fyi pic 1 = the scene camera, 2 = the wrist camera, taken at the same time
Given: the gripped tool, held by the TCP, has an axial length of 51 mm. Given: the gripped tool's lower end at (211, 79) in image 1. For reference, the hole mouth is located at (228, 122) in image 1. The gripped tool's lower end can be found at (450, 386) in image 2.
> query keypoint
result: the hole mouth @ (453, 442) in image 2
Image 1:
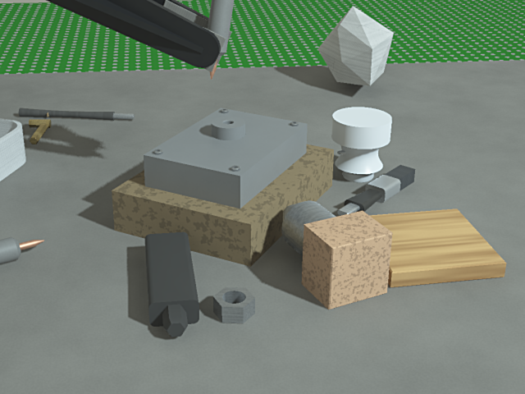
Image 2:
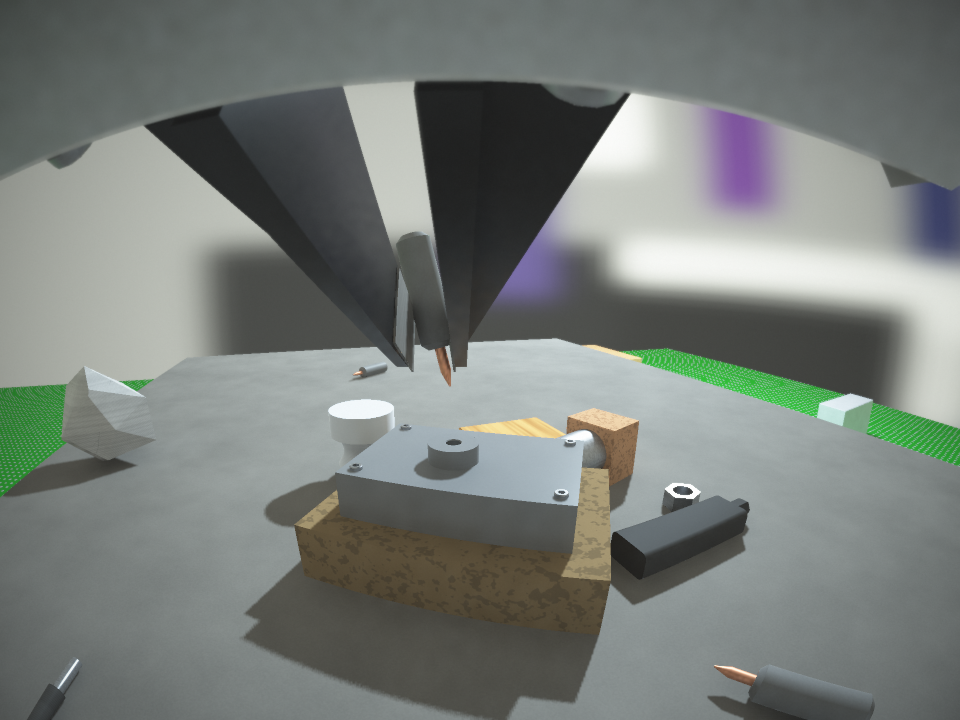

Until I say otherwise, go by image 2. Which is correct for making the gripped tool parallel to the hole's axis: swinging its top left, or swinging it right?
Right
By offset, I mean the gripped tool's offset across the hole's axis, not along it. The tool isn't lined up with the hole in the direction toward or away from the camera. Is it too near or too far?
Too near
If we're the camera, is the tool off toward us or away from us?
toward us
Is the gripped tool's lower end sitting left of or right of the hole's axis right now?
Left
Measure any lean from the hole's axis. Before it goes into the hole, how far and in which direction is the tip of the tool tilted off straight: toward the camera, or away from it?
7° toward the camera
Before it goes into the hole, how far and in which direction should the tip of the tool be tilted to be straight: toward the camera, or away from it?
7° away from the camera
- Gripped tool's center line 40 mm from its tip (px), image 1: (222, 3)
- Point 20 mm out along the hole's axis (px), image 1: (228, 86)
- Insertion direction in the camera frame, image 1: [-0.01, 0.90, 0.43]
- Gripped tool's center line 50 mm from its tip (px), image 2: (412, 238)
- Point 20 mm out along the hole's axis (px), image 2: (453, 388)
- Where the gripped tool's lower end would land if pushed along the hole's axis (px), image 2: (450, 452)
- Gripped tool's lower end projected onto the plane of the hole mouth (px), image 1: (211, 120)
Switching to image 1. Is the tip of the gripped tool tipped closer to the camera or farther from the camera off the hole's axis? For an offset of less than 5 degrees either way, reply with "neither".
Closer
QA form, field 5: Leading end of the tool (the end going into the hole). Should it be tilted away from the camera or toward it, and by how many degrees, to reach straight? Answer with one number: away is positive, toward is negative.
13°
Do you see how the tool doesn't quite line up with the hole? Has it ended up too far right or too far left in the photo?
It's ended up too far left.
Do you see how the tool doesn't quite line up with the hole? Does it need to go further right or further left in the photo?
It needs to go further right.
